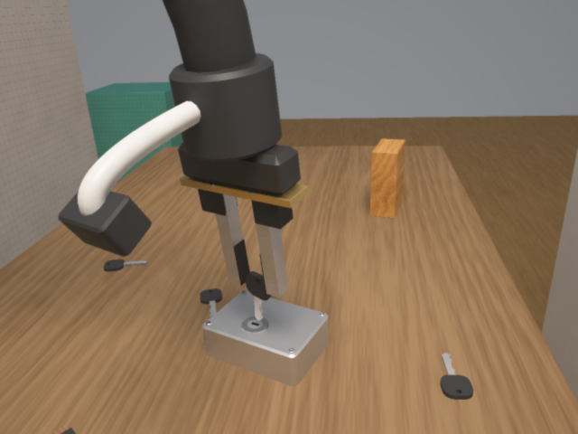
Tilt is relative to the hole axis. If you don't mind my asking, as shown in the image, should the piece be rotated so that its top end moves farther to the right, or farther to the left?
Its top end should move 3° farther to the left.
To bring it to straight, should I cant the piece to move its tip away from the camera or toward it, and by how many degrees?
Tip toward the camera, 15°
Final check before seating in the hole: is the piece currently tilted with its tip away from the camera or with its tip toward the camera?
It is tilted with its tip 15° away from the camera.
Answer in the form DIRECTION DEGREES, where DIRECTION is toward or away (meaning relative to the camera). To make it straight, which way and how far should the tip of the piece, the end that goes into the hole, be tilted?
toward 15
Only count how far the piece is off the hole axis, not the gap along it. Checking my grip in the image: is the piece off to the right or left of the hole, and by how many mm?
Right, 3.5 mm
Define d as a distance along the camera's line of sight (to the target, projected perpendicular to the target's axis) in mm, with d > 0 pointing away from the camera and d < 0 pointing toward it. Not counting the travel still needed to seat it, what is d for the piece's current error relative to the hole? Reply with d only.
-4.1
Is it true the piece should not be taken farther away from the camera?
No
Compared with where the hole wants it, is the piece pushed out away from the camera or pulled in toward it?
Pulled in
